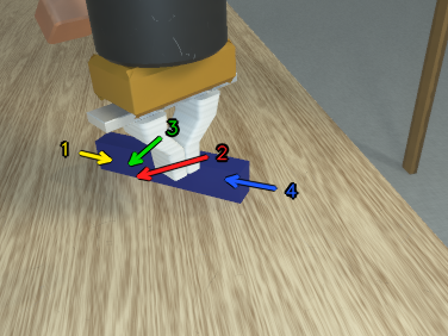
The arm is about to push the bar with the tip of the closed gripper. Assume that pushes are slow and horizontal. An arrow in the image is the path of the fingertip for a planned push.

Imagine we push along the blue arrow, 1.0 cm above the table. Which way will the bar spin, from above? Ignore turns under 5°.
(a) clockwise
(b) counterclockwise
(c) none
c

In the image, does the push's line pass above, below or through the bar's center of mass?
Through it

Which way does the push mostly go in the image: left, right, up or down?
left

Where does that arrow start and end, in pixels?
From (274, 188) to (227, 179)
